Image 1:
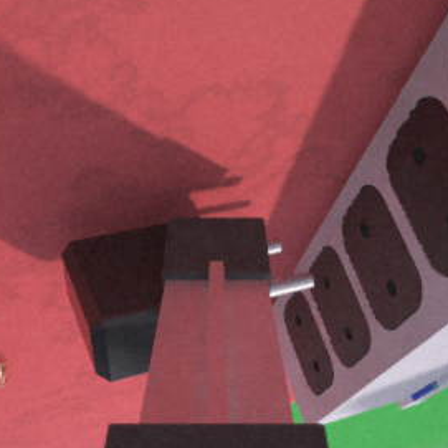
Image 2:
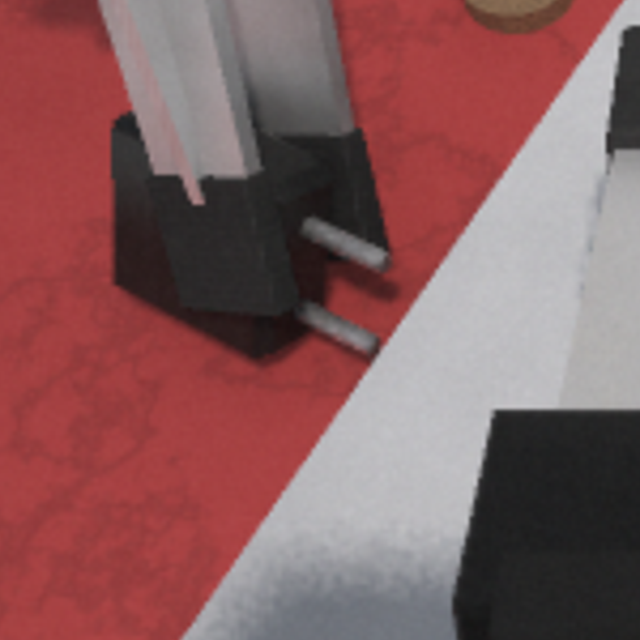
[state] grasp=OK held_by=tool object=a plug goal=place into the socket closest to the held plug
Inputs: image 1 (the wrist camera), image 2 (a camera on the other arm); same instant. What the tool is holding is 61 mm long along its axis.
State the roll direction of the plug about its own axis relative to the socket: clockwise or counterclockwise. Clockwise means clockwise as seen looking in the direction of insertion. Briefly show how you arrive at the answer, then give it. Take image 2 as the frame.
Across its leading end, its midline runs from x=375, y=356 to x=387, y=255
Matched to the socket, that would run from x=396, y=335 to x=365, y=275
So it's rolled about 32° counterclockwise
Answer: counterclockwise
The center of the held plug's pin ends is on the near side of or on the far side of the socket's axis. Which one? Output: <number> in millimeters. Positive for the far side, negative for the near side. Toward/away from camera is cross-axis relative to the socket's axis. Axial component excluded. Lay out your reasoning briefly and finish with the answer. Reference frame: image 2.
Image 2: leading end at x=381, y=306, socket at x=483, y=329
Image 1: leading end at x=294, y=261, socket at x=377, y=258
Let g be the gap along the axis, d the offset away from image 2's camera, and s the offset downward in image 2
s ≈ 3.5 mm
In image 2 it looks 19.3 mm out along the axis: 0.91 g - 0.4 d = 19.3
In image 1 it looks -4.7 mm across the axis (down is positive): -1.0 d - 0.01 s = -4.7
Solving: g = 23.3 mm, d = 4.7 mm
Answer: 4.7
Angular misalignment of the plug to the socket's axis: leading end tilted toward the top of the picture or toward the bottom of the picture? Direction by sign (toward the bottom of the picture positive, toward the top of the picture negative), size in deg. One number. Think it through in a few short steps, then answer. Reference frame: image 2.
Leading end at x=381, y=306
50 mm back along its center line: x=180, y=206
If it were straight, that would be at x=174, y=216
The difference has a component of 12.1 px toward the top of the picture
At about 5.05 px/mm, that's 12.1 / 5.05 = 2.4 mm
Its tail end leans asin(2.4 / 50) = 3° that way, so its leading end points toward the bottom of the picture
Answer: 3
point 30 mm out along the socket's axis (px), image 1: x=280, y=282
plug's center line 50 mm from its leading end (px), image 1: x=119, y=301
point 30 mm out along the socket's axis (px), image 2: x=348, y=271
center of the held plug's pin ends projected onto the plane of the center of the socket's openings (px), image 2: x=485, y=351
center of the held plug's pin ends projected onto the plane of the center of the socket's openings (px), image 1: x=368, y=244
